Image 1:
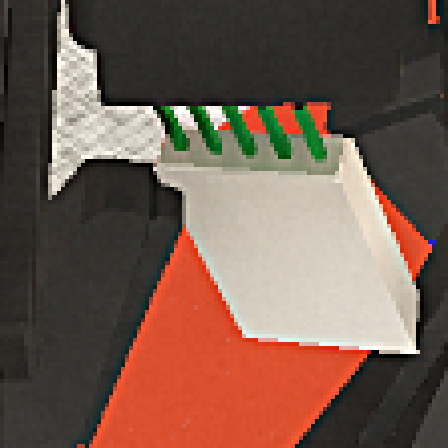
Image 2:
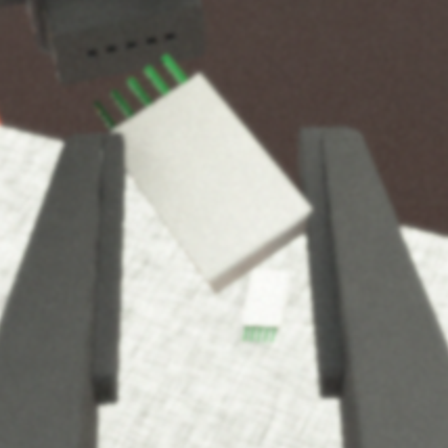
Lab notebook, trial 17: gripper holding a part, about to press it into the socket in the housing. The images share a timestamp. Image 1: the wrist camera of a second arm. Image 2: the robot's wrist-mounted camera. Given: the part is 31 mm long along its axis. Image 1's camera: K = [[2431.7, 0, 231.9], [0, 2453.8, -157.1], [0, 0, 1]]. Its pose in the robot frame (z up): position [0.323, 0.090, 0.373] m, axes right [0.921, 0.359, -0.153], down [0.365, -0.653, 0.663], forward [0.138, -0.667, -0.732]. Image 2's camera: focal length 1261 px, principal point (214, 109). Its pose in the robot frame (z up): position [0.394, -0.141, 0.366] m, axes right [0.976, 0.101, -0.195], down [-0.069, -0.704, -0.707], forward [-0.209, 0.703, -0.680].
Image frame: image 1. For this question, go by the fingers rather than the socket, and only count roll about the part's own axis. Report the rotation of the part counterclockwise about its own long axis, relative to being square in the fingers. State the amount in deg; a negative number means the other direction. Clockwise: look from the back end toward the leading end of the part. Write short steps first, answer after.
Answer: Across its leading end, its midline runs from (151, 96) to (303, 106)
Square in the fingers, that would run from (148, 114) to (305, 88)
So it's rolled about 15° counterclockwise
Final answer: 15

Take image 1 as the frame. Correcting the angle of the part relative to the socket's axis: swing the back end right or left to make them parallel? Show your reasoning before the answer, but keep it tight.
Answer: Leading end at (226, 101)
30 mm back along its center line: (334, 323)
If it were straight, that would be at (232, 333)
The difference has a component of 102.2 px right
At about 13.17 px/mm, that's 102.2 / 13.17 = 7.8 mm
Its back end leans asin(7.8 / 30) = 15° that way, so its leading end points left
Final answer: left

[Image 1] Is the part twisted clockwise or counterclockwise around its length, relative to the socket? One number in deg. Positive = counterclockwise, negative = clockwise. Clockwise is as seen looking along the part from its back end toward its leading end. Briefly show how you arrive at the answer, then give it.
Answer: Across its leading end, its midline runs from (151, 96) to (303, 106)
Matched to the socket, that would run from (148, 114) to (305, 87)
So it's rolled about 15° counterclockwise
Final answer: 15

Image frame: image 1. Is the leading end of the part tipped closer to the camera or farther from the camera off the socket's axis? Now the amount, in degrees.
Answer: 0 degrees
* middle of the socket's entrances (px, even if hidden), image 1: (248, 47)
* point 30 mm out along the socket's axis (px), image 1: (251, 292)
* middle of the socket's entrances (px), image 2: (131, 45)
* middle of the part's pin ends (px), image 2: (130, 80)
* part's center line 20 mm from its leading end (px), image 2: (214, 189)
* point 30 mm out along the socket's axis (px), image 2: (194, 228)
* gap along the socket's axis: 5.9 mm
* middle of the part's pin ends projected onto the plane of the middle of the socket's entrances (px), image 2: (120, 48)
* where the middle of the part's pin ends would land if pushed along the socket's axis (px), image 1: (225, 47)
